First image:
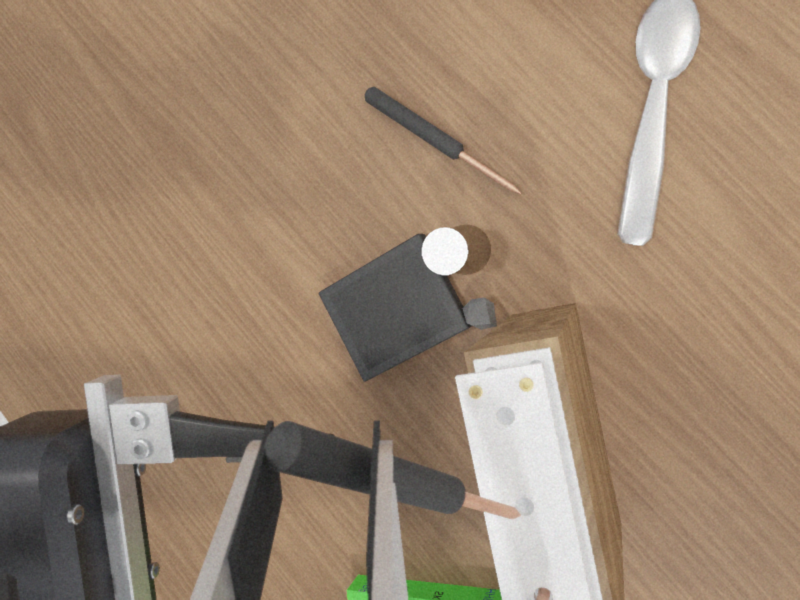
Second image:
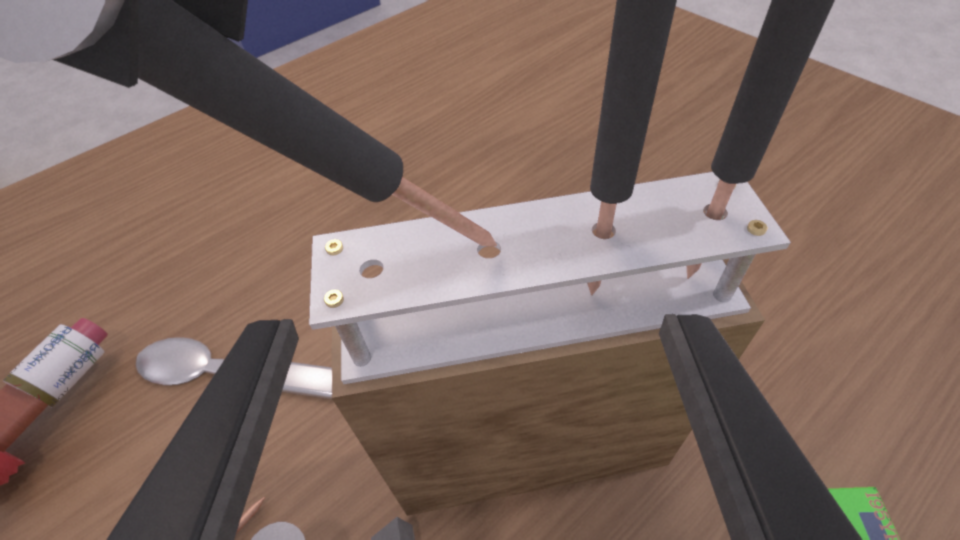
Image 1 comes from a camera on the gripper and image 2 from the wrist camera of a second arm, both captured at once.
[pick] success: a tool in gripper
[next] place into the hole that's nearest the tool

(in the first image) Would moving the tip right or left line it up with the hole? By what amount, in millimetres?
Right, 0.4 mm
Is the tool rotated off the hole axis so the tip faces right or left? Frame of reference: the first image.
Right
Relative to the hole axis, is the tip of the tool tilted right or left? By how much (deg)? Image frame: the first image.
Right, 26.3°
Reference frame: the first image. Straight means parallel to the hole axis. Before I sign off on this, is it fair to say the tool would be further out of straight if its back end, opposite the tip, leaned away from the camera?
No
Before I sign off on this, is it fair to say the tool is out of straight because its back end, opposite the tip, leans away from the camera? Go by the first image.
No
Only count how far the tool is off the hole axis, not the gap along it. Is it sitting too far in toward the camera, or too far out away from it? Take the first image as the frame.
Too far out away from it
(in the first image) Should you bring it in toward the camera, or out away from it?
In toward the camera
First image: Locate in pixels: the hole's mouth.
[524, 506]
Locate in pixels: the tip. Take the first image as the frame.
[520, 515]
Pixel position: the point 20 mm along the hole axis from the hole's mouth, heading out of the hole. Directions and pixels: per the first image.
[515, 535]
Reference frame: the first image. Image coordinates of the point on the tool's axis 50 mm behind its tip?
[429, 488]
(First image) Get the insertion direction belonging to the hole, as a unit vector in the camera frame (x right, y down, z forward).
[0.32, -0.09, 0.94]
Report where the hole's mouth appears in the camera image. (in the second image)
[489, 249]
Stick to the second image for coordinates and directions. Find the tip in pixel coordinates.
[496, 245]
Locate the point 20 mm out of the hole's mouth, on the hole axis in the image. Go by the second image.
[485, 187]
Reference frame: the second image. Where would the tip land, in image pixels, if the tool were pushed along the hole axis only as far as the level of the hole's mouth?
[496, 252]
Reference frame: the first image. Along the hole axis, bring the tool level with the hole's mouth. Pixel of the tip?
[521, 511]
